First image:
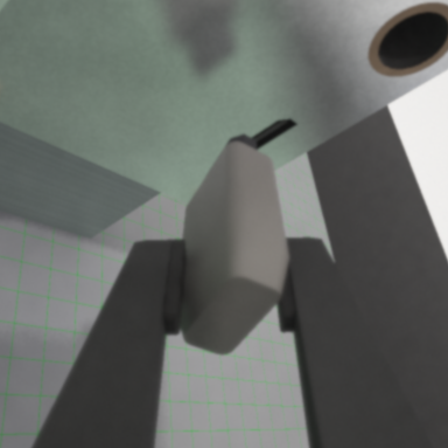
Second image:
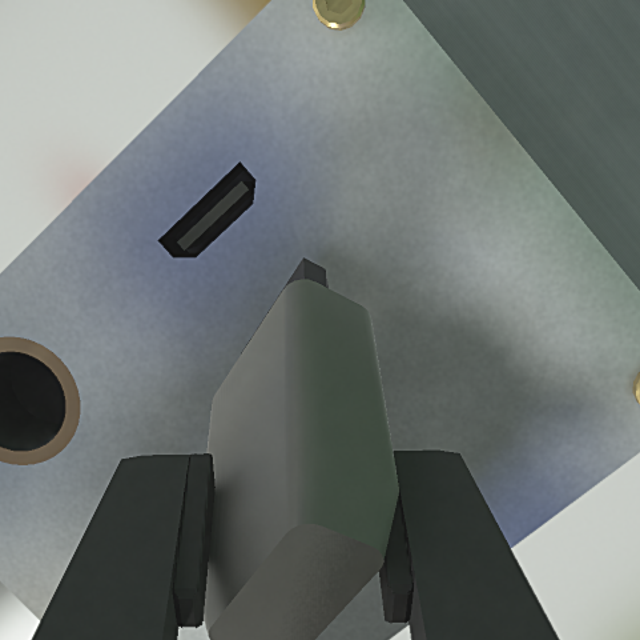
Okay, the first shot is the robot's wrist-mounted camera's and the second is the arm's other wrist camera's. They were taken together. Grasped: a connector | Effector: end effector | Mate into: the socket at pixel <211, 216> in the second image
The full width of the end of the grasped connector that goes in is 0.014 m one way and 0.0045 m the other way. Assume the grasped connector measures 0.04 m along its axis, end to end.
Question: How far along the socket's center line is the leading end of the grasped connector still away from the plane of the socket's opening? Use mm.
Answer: 13.7 mm
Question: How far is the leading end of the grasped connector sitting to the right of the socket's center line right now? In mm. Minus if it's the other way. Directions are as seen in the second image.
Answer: +11.1
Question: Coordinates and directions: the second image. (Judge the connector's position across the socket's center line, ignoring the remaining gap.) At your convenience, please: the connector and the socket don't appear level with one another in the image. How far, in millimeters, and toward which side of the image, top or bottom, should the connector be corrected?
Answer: Toward the top, 10.1 mm
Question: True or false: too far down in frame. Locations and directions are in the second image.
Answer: True
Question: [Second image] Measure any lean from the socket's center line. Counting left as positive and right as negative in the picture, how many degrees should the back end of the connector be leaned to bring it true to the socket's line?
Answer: 6°
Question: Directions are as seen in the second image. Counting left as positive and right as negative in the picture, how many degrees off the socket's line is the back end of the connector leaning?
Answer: -6°
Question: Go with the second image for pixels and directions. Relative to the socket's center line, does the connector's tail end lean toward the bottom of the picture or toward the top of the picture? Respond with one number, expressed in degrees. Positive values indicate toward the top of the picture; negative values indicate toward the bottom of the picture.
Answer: -23
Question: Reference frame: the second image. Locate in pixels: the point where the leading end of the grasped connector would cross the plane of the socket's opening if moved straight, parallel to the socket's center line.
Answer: (300, 298)
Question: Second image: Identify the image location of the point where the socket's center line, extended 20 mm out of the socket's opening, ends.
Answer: (172, 223)
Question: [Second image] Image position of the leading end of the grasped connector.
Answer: (288, 315)
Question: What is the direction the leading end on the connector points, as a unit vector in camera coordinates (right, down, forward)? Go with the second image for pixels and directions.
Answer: [-0.03, -0.60, 0.80]
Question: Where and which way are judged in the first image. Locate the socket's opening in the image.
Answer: (267, 135)
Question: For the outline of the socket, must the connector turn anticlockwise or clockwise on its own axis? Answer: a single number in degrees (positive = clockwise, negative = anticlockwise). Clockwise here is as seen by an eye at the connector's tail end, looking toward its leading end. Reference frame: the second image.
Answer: +17
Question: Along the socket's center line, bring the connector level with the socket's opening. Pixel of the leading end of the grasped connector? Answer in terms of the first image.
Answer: (219, 109)
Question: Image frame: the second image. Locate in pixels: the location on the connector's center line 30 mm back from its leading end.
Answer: (291, 506)
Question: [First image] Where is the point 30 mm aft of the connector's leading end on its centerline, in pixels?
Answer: (229, 267)
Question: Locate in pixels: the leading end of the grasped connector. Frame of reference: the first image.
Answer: (227, 161)
